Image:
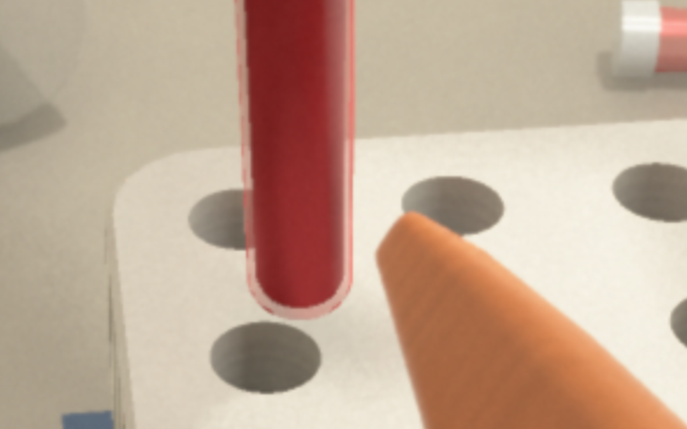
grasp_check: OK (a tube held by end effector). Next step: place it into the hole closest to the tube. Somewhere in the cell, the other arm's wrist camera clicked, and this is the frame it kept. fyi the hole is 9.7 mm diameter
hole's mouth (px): (265, 357)
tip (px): (300, 288)
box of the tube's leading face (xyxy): [253, 257, 347, 320]
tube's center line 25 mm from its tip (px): (295, 46)
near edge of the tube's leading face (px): (299, 320)
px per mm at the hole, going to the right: 11.5
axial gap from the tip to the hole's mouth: 5.8 mm
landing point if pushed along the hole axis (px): (298, 340)
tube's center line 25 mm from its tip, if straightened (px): (309, 33)
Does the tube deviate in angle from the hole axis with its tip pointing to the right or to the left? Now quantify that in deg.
right, 3 degrees
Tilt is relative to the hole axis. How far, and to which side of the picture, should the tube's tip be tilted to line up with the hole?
3° to the left
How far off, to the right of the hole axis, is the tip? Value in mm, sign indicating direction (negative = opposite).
+2.8
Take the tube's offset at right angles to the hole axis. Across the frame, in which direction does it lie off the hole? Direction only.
right
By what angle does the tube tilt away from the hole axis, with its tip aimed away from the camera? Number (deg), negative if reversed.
+4
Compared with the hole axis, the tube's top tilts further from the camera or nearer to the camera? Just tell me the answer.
nearer
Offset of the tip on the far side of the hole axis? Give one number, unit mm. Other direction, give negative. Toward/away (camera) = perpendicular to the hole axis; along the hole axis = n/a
+2.4
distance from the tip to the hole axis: 3.7 mm
